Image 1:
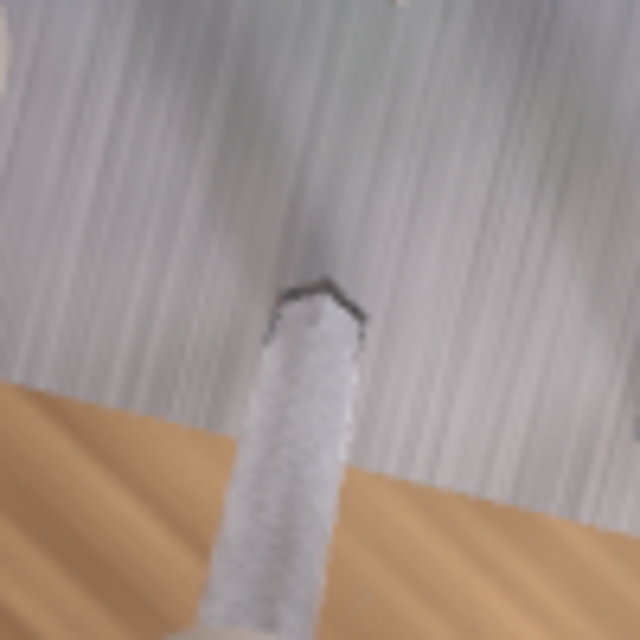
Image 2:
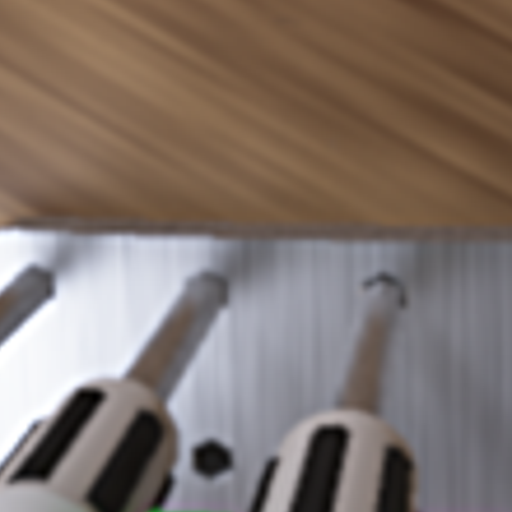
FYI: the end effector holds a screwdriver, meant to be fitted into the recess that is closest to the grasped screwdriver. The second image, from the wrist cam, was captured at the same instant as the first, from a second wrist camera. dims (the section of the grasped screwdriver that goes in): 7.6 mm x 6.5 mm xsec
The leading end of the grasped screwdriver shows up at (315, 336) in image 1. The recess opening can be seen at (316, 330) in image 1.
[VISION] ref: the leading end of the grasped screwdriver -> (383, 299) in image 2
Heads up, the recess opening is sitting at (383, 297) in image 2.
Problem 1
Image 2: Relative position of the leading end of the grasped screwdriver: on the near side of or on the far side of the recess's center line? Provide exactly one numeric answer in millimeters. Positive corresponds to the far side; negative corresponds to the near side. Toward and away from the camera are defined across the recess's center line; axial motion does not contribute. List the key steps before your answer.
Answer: Image 2: tip at (383, 299), recess at (383, 297)
Image 1: tip at (315, 336), recess at (316, 330)
Let g be the gap along the axis, d the offset away from image 2's camera, and s the offset to the right in image 2
s ≈ 0.0 mm
In image 2 it looks 0.4 mm out along the axis: 0.28 g + 0.96 d = 0.4
In image 1 it looks 0.5 mm out along the axis: 0.29 g - 0.93 d - 0.24 s = 0.5
Solving: g = 1.6 mm, d = 0.0 mm
So: 0.0
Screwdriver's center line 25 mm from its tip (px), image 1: (293, 443)
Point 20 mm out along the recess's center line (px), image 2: (376, 331)
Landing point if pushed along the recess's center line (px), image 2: (383, 297)
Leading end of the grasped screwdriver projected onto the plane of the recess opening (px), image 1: (316, 330)

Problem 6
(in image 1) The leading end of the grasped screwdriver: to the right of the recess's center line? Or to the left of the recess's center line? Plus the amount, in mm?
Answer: 0.0 mm
